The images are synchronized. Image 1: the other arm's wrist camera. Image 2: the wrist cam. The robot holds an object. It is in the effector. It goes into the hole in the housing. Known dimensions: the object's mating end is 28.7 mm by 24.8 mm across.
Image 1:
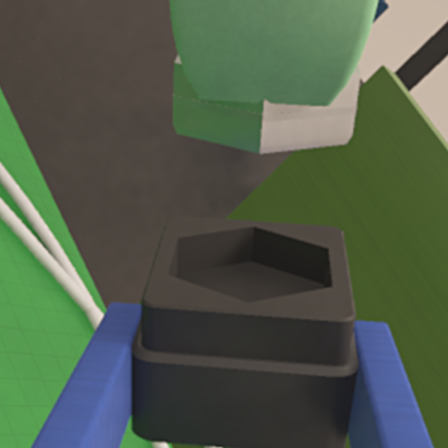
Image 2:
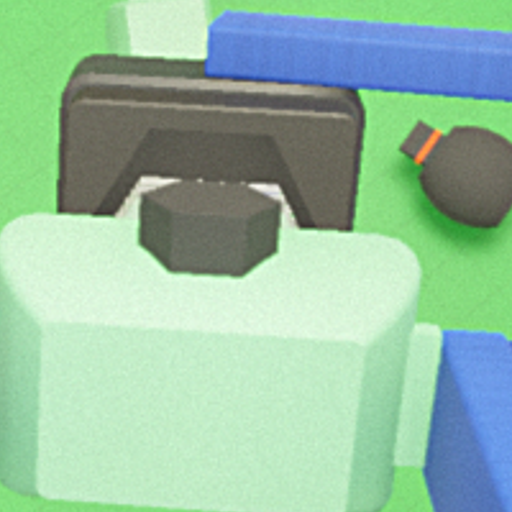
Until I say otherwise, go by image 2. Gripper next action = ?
It's lined up and straight, so guide it straight in.
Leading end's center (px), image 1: (262, 125)
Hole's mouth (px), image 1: (251, 261)
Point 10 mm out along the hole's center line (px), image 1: (256, 201)
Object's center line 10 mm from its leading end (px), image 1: (267, 54)
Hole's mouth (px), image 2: (203, 233)
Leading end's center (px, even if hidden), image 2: (201, 289)
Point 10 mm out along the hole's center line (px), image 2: (202, 257)
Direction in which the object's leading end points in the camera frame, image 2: [0.09, -0.39, 0.92]
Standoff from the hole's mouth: 22 mm
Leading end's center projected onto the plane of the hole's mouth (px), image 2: (203, 233)
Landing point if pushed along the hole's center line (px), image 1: (251, 261)
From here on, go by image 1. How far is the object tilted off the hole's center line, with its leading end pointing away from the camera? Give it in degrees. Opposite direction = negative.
0
